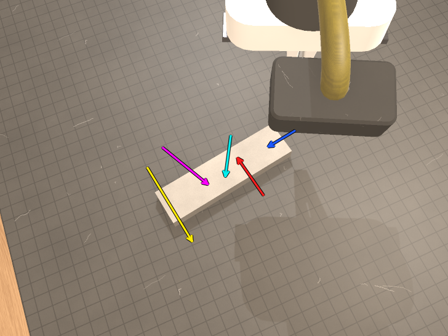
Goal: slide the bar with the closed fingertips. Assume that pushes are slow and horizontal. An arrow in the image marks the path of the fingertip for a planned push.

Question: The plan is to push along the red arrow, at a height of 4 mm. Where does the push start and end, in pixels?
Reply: From (263, 195) to (237, 158)

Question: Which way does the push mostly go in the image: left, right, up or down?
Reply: up

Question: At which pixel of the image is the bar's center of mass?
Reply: (224, 173)

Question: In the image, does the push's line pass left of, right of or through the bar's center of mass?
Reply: Right of it

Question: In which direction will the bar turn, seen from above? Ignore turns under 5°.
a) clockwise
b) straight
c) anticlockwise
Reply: c
